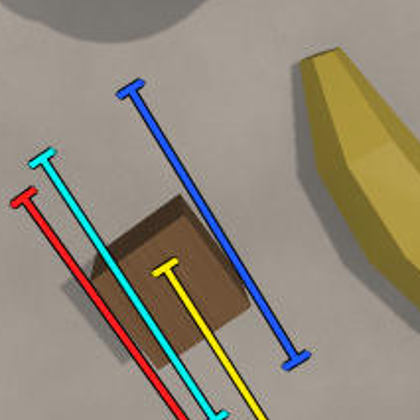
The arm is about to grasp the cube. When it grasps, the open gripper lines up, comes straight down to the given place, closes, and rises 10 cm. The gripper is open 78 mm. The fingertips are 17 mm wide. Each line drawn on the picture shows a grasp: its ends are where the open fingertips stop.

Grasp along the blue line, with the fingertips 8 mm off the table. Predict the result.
It's held firmly, and lifts cleanly.
